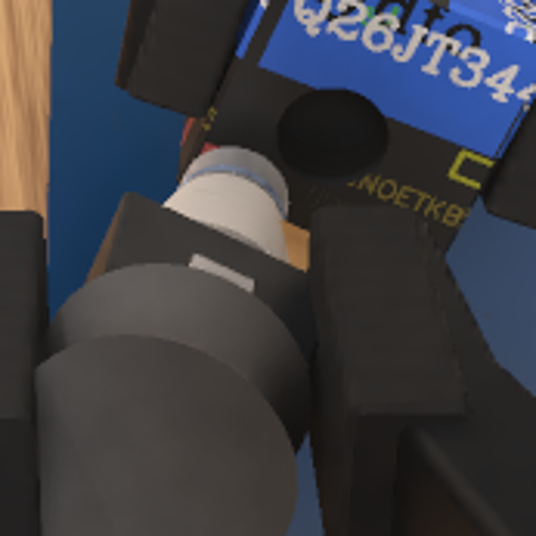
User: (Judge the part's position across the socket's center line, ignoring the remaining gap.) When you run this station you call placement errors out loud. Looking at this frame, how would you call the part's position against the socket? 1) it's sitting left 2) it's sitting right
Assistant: 1

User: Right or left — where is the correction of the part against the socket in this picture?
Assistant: Right

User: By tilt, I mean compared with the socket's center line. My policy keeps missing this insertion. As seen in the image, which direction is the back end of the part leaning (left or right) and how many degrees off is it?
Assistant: Left, 6.1 degrees

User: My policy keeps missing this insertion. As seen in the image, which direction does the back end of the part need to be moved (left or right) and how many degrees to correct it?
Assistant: Right, 6.1 degrees

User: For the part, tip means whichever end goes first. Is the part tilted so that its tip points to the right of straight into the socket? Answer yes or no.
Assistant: yes

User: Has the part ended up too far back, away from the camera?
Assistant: Yes

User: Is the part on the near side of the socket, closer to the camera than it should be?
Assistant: No

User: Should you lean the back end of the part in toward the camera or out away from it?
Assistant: away

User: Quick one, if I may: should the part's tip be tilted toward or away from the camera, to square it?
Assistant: Toward

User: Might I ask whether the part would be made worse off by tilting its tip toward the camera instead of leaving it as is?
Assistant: No
